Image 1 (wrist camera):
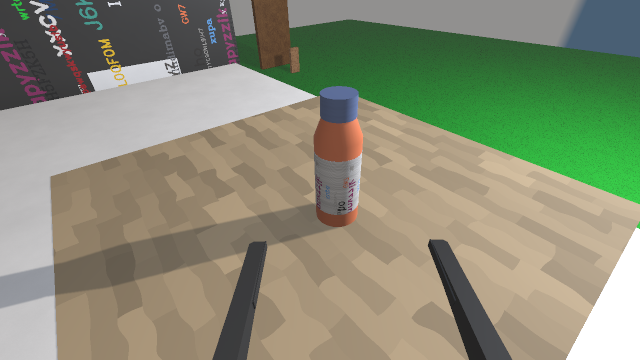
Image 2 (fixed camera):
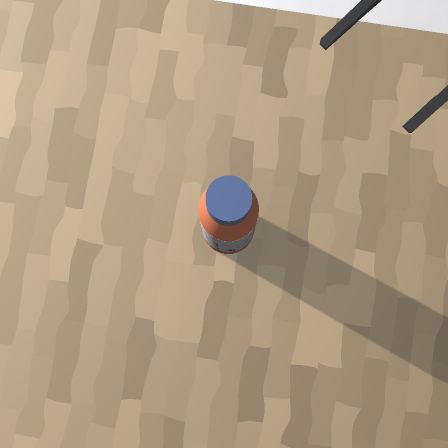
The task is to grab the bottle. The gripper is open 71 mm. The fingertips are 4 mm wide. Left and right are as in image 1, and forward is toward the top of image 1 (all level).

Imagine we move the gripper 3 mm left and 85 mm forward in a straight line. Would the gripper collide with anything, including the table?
No.
